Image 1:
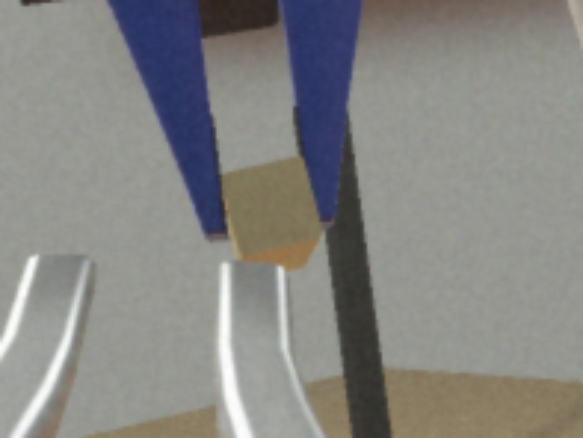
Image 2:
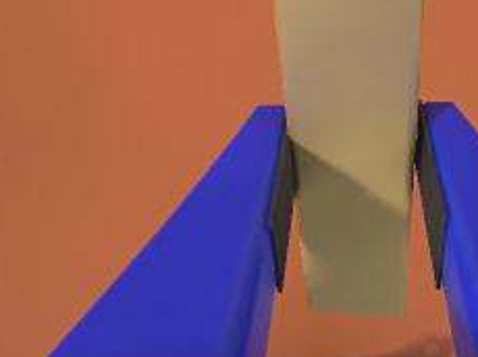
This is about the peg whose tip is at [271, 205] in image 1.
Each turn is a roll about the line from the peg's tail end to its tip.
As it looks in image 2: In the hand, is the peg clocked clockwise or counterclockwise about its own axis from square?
Clockwise
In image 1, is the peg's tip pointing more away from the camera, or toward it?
Toward
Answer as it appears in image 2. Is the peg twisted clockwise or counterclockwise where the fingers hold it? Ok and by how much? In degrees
Clockwise, 7°
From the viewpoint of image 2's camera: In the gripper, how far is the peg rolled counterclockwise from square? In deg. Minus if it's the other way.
-7
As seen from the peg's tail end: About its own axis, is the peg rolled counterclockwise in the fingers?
No
